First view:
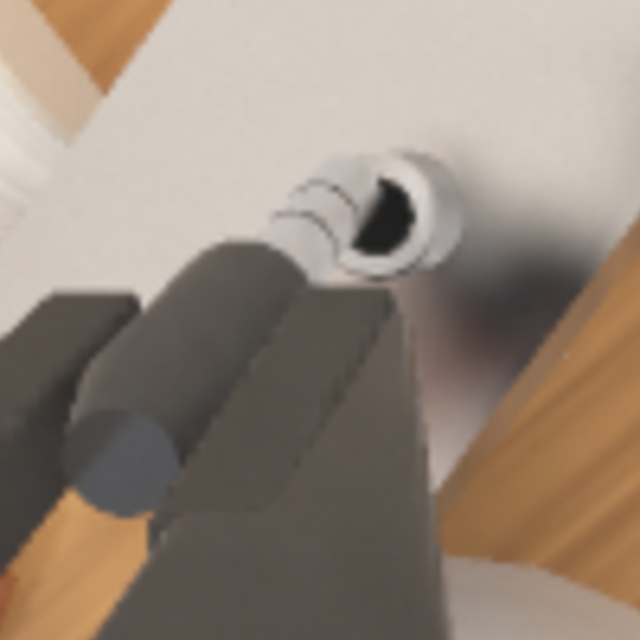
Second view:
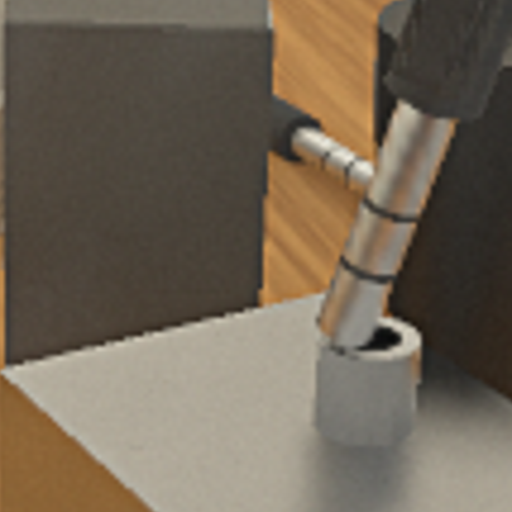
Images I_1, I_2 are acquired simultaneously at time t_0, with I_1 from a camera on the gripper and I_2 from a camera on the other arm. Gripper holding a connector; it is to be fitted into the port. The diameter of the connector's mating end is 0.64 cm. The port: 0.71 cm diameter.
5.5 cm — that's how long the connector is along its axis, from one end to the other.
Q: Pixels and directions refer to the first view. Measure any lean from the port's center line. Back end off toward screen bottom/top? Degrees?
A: Toward screen bottom, 15°
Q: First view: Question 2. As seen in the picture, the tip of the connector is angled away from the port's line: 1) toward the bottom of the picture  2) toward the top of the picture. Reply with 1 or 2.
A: 2
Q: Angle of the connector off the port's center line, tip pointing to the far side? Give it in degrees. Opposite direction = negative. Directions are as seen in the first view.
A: 0
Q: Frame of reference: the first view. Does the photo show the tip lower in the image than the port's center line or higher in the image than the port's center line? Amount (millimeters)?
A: higher, 2.9 mm
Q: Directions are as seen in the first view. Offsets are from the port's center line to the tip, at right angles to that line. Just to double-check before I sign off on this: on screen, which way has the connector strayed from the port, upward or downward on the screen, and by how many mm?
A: Upward, 2.9 mm
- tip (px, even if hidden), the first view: (346, 188)
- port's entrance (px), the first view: (376, 216)
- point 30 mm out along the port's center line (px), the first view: (263, 237)
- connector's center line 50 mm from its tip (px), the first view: (147, 429)
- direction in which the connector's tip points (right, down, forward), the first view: [0.07, -0.25, 0.97]
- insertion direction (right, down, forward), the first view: [0.11, 0.00, 0.99]
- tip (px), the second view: (341, 336)
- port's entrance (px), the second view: (369, 337)
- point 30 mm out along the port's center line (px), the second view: (389, 81)
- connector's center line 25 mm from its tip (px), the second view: (417, 138)
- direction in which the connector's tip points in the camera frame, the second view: [-0.29, 0.83, 0.48]
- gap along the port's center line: 0.7 mm
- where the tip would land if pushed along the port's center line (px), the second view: (340, 341)
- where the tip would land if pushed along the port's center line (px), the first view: (349, 187)
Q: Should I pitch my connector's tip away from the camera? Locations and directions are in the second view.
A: No.
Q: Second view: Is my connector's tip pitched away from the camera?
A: Yes.
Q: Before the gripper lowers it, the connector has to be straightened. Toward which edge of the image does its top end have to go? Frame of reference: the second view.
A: Left
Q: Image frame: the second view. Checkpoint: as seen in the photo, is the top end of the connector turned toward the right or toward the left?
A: right
